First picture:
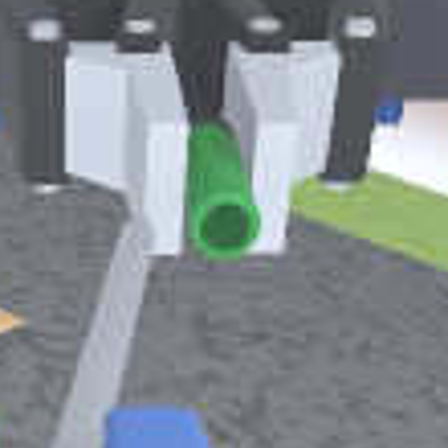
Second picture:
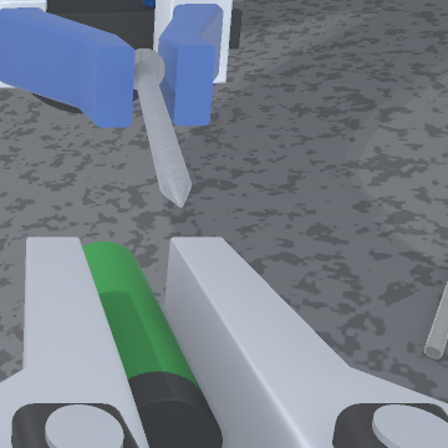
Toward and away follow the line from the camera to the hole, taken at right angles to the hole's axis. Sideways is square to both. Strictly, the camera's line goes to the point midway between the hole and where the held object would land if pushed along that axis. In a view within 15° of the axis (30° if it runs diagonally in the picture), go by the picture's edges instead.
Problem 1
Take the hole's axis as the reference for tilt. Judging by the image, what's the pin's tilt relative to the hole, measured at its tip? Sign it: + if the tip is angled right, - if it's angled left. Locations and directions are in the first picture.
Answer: 8.6°
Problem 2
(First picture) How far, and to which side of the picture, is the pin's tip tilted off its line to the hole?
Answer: 8.6° to the right
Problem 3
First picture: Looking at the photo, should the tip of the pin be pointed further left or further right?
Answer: It should be pointed further left.
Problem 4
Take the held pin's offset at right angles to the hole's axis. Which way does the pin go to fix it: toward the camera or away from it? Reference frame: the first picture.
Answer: Away from the camera, 8 mm.
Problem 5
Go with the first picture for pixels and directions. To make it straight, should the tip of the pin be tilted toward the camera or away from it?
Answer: The tip should be tilted 4.7° toward the camera.
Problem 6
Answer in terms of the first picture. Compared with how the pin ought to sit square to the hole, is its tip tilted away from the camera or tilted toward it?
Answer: Away from the camera
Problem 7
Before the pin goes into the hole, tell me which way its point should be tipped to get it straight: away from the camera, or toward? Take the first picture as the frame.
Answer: Toward
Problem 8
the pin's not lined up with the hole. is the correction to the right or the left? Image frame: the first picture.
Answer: to the right
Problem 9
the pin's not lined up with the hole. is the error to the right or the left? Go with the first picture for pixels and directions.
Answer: to the left
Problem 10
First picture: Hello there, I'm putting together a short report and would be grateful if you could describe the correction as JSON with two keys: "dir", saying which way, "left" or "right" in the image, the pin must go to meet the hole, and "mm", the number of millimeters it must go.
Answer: {"dir": "right", "mm": 10}
